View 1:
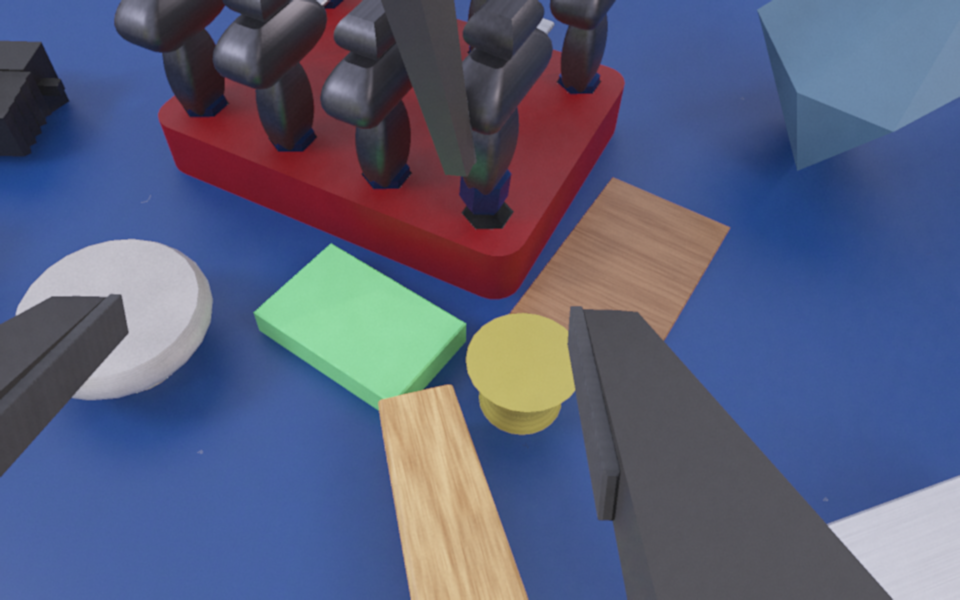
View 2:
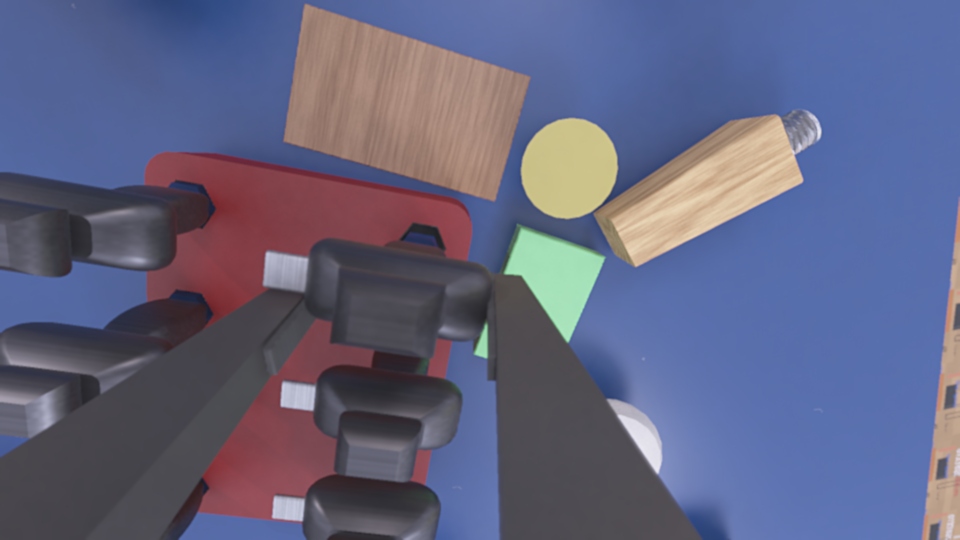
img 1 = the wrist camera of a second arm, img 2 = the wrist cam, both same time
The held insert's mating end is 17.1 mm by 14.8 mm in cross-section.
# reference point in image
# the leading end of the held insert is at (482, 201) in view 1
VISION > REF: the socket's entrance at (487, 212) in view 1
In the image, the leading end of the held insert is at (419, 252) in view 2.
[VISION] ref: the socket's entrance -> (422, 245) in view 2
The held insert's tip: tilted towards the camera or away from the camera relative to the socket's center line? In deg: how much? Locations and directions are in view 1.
away, 1°

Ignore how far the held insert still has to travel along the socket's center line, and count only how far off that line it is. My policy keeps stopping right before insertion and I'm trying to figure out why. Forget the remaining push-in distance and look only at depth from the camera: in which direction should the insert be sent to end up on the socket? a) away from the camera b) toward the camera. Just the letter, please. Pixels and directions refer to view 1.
b

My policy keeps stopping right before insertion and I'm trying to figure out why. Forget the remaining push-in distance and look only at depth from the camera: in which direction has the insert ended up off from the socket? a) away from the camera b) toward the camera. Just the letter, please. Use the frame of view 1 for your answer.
a

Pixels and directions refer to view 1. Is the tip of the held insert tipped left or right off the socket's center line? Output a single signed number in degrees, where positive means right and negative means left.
-3

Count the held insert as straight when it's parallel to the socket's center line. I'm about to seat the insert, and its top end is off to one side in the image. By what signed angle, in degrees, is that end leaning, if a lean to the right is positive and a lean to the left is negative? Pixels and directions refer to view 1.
3°

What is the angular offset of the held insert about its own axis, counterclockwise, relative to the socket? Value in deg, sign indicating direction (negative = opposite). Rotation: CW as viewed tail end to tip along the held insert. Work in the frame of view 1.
0
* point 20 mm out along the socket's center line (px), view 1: (489, 170)
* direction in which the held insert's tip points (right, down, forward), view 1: [-0.08, 0.59, 0.80]
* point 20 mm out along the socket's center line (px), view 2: (416, 257)
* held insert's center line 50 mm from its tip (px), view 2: (402, 286)
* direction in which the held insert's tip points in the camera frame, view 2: [-0.06, -0.21, 0.98]
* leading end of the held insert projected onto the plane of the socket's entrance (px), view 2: (420, 250)
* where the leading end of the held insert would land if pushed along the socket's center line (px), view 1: (482, 210)

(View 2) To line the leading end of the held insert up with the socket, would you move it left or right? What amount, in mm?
right, 0.5 mm

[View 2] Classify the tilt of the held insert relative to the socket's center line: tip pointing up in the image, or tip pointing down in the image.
down

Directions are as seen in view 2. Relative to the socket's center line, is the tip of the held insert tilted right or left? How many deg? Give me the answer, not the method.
0°
